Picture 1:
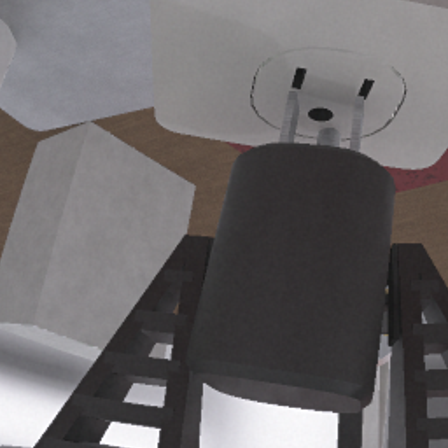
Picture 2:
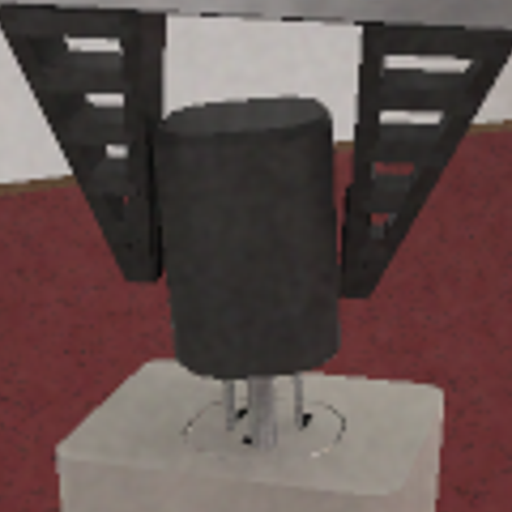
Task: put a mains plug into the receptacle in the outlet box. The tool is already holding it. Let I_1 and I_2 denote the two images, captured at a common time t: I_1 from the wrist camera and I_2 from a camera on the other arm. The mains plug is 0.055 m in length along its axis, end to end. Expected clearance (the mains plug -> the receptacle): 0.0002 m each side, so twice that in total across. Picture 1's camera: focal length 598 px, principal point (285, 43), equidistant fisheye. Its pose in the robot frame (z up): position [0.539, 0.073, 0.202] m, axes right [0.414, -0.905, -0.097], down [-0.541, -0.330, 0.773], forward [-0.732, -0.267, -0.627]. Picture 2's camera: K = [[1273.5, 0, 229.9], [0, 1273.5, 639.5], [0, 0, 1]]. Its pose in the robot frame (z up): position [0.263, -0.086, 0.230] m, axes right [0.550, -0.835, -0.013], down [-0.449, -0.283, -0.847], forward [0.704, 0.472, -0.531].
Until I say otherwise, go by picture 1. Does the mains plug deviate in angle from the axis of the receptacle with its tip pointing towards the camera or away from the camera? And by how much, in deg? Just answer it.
Away, 1 deg
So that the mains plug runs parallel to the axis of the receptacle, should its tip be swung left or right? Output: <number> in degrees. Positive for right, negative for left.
-4
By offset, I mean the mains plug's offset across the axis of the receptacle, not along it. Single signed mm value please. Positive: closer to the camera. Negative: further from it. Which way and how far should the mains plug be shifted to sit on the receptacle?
5
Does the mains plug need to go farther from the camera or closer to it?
Closer to the camera, by 5 mm.
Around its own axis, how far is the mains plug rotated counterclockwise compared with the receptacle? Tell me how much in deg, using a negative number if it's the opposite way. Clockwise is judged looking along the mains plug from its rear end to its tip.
15
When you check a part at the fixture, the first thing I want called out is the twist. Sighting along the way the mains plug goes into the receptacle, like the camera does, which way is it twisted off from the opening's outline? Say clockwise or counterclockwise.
counterclockwise
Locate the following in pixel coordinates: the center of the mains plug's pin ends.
(328, 116)
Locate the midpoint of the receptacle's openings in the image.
(326, 99)
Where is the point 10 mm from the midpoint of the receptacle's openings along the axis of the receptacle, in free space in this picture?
(323, 143)
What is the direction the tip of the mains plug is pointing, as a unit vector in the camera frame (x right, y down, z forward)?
[0.17, -0.76, 0.63]
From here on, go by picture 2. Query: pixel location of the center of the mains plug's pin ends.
(265, 434)
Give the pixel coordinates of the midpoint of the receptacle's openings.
(265, 427)
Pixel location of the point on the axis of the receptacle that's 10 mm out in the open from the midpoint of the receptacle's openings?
(265, 376)
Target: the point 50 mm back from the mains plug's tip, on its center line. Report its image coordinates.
(245, 146)
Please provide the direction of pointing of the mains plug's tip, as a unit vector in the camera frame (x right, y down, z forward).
[0.08, 0.86, 0.51]
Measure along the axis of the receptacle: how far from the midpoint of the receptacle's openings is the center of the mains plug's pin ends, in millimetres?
1 mm
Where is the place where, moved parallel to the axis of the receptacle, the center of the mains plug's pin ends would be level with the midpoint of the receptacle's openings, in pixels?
(265, 438)
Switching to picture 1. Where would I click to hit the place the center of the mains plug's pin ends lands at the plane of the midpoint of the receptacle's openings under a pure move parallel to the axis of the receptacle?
(328, 113)
